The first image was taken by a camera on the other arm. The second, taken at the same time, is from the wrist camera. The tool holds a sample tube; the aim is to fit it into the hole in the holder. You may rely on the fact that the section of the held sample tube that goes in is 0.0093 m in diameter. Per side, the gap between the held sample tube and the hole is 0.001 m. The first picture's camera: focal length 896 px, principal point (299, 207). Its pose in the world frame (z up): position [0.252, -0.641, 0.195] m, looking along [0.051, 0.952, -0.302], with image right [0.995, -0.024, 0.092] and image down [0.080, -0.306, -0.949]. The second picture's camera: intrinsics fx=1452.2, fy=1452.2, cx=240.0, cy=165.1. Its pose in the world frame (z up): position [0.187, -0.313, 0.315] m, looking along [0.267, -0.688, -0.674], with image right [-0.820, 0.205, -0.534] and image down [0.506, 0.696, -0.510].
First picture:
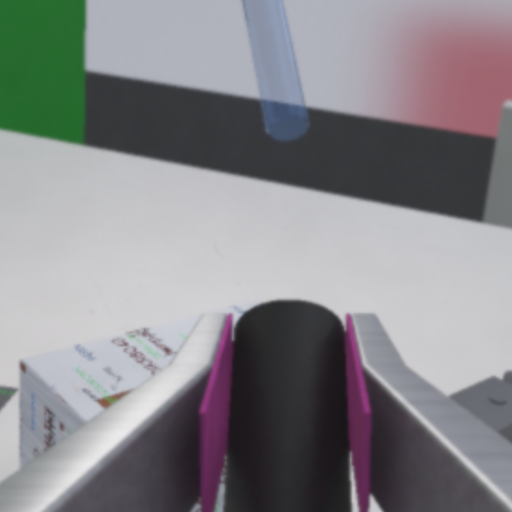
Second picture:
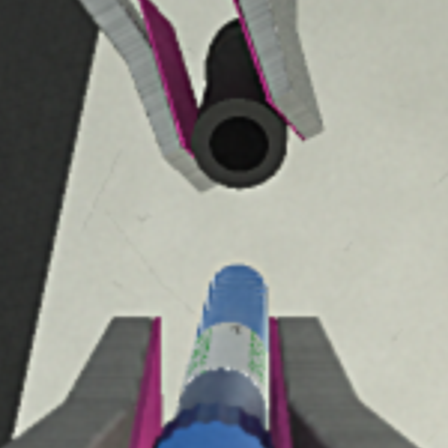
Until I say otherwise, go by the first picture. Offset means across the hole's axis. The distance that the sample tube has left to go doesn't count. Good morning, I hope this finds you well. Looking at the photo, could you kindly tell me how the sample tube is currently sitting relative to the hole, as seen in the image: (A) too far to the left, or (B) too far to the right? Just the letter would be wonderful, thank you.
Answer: A
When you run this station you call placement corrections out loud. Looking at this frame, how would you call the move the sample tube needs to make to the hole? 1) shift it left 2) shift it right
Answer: 2
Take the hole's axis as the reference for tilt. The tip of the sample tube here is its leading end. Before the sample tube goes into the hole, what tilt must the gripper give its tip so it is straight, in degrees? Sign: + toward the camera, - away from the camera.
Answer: +13°
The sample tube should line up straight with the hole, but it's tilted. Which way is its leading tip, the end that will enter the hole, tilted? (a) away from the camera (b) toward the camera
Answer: a
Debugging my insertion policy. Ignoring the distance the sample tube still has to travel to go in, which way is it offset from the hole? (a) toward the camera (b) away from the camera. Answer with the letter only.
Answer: b
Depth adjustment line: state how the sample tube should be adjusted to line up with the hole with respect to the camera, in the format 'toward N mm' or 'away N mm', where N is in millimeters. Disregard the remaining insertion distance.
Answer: toward 5 mm
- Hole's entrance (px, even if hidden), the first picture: (289, 332)
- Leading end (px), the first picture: (288, 129)
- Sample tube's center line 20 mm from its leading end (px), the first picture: (273, 56)
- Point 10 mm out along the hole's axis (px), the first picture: (289, 285)
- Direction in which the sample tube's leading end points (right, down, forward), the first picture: [0.17, 0.85, -0.49]
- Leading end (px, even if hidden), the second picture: (238, 292)
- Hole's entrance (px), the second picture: (239, 144)
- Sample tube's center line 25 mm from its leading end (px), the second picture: (234, 321)
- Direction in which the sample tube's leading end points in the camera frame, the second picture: [0.02, -0.07, 1.00]
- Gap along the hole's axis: 56 mm
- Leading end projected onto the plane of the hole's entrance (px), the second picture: (255, 165)
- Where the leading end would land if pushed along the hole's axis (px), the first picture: (285, 351)
